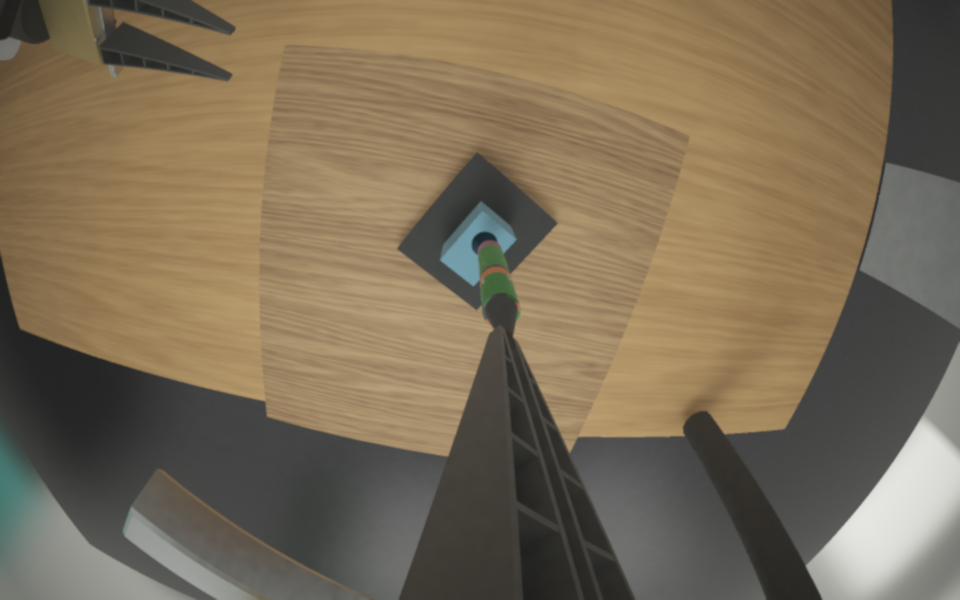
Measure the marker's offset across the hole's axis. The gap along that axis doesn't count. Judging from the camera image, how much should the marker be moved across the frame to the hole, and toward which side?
2.7 mm toward the left
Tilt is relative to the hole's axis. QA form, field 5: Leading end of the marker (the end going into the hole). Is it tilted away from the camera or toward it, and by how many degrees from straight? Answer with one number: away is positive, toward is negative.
1.9°
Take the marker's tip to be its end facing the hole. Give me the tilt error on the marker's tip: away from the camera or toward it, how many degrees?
Away from the camera, 1.9°
